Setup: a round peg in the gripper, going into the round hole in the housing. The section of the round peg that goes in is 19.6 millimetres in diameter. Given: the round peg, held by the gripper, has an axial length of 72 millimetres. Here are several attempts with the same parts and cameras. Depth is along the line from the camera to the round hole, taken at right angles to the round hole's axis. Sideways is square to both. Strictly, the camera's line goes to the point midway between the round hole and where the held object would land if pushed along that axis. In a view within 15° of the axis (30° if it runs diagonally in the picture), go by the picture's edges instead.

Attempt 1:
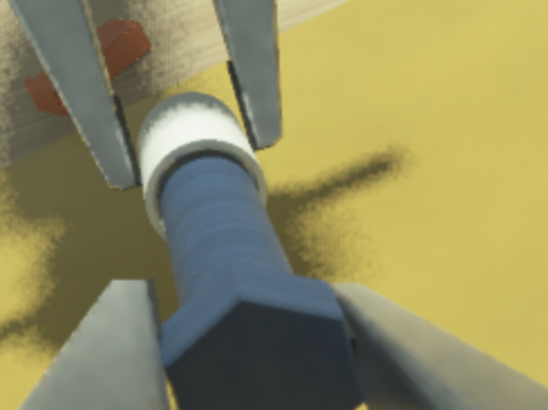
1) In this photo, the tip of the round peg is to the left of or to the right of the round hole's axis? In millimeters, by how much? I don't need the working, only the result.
0 mm
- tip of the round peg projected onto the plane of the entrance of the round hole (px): (207, 197)
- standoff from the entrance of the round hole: 1 mm

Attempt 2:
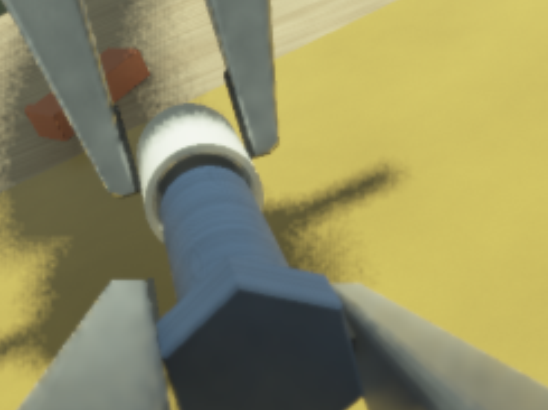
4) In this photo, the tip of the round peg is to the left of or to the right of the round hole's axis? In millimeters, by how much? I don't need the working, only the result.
0 mm
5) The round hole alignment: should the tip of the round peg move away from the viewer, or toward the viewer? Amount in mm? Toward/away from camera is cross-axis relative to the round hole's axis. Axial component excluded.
0 mm
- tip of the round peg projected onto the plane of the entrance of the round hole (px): (204, 201)
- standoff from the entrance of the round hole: 5 mm

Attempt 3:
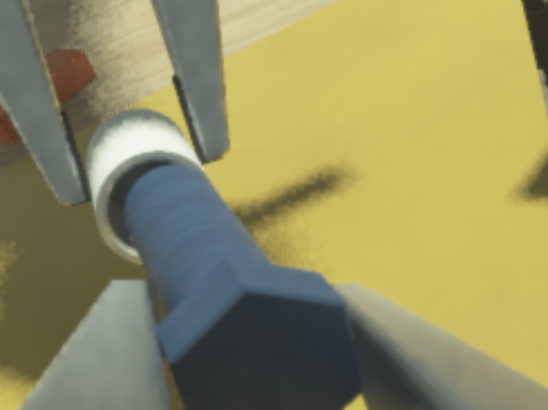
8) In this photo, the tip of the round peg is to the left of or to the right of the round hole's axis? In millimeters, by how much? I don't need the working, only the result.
3 mm right
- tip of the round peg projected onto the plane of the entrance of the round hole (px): (168, 206)
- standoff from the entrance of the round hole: 1 mm

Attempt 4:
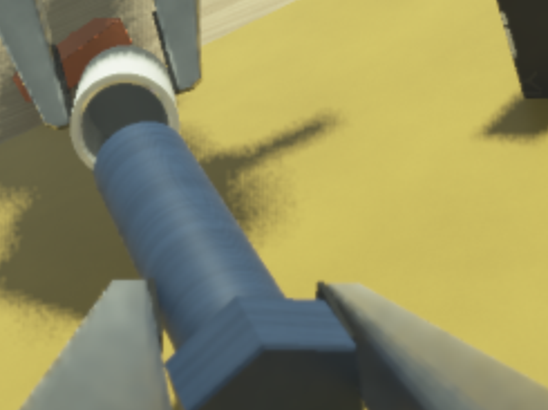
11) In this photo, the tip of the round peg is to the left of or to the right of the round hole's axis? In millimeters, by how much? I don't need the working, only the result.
3 mm right
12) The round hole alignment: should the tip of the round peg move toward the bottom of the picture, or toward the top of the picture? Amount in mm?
1 mm down
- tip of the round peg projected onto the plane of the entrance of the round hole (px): (137, 123)
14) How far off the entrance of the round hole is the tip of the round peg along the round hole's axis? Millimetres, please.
Unclear when looking along the axis: about 14 to 38 mm. A side view would help.

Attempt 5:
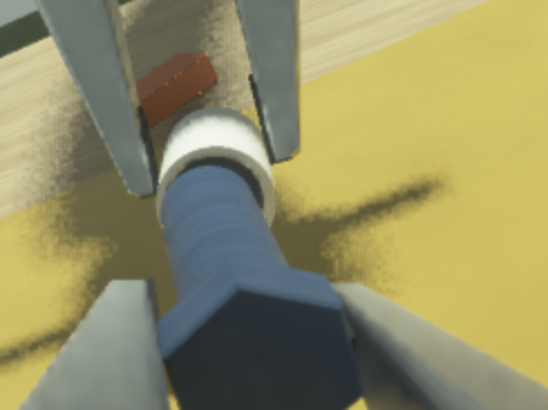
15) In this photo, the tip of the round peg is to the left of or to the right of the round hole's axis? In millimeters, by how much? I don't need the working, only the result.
2 mm left
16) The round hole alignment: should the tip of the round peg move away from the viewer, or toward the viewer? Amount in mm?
1 mm away
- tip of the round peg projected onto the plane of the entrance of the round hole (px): (206, 201)
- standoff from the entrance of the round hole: 5 mm

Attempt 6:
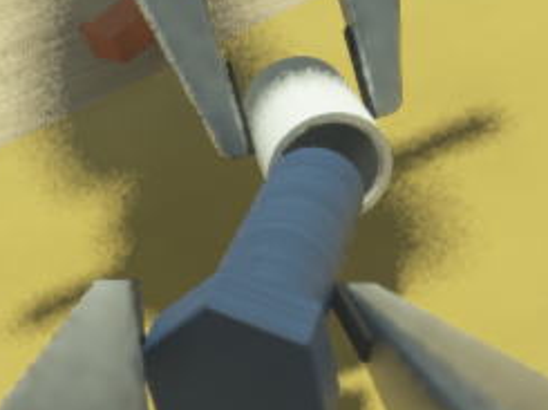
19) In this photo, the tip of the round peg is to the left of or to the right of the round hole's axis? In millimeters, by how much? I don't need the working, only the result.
4 mm left
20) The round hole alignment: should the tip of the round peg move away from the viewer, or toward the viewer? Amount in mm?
1 mm toward
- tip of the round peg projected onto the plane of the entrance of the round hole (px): (312, 183)
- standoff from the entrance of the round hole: 3 mm

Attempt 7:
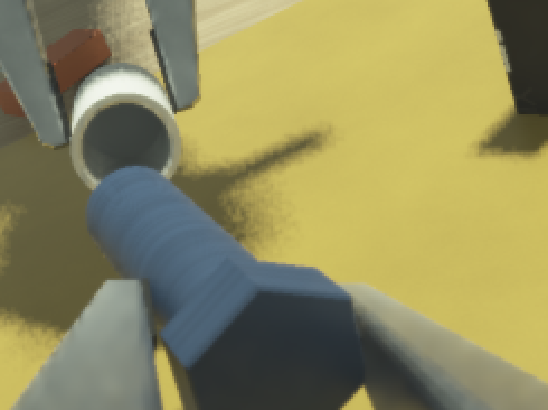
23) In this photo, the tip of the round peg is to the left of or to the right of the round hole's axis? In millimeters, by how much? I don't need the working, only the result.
1 mm left
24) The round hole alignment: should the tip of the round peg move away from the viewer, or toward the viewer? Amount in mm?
6 mm toward
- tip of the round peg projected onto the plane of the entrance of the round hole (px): (125, 173)
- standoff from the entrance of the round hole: 26 mm

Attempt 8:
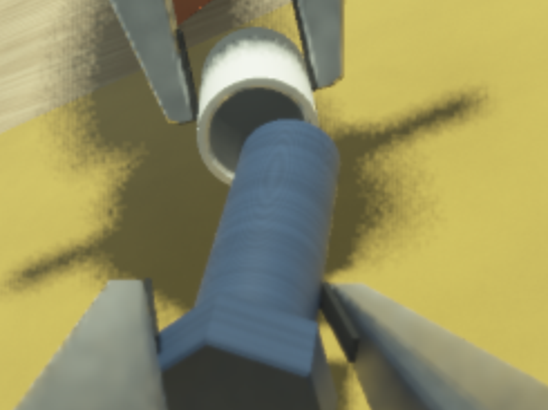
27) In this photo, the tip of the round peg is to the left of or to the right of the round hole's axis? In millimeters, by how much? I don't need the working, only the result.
6 mm right
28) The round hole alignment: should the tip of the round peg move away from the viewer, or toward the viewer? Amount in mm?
1 mm toward
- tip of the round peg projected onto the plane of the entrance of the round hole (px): (288, 138)
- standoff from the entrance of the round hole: 11 mm
